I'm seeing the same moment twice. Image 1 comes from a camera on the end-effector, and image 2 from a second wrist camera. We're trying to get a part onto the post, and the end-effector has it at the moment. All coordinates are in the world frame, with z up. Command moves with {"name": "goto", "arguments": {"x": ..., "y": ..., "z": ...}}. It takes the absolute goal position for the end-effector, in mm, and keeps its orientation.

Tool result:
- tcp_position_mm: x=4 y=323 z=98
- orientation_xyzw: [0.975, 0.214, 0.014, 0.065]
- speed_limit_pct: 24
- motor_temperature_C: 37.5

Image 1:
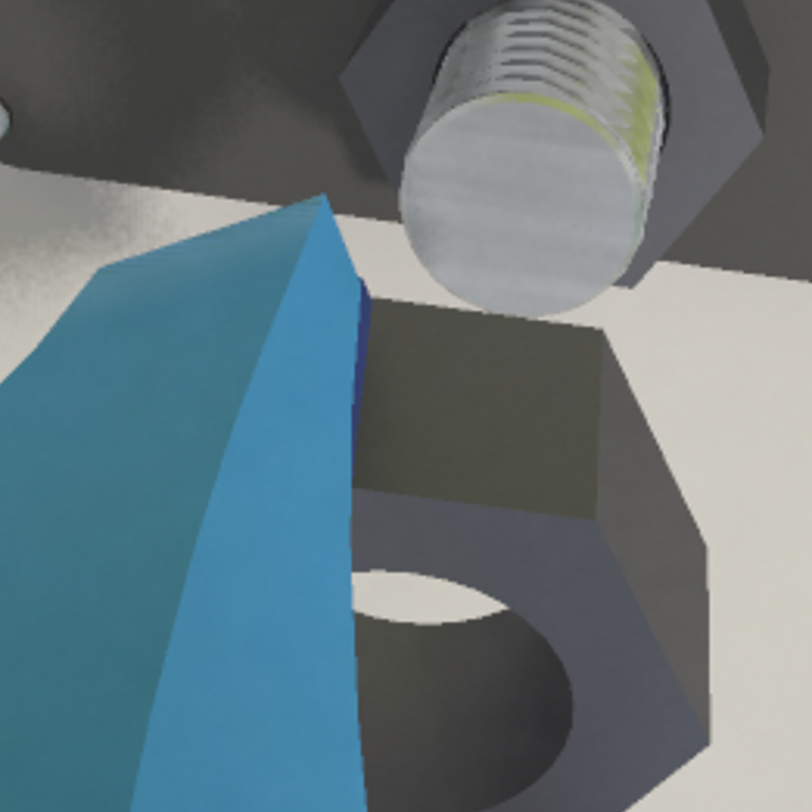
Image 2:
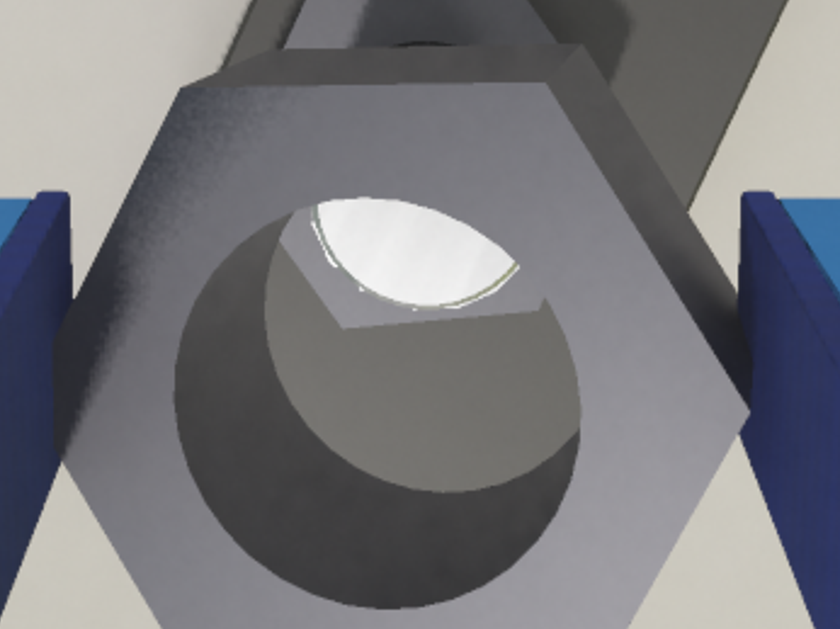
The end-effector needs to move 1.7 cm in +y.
{"name": "goto", "arguments": {"x": 4, "y": 340, "z": 98}}
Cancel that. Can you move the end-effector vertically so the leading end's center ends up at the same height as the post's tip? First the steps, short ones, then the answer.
Now at x=4 y=323 z=98
Move by x=0 y=0 z=-44
x: 4 + 0 = 4
y: 323 + 0 = 323
z: 98 - 44 = 54
=> {"name": "goto", "arguments": {"x": 4, "y": 323, "z": 54}}
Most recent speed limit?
24%
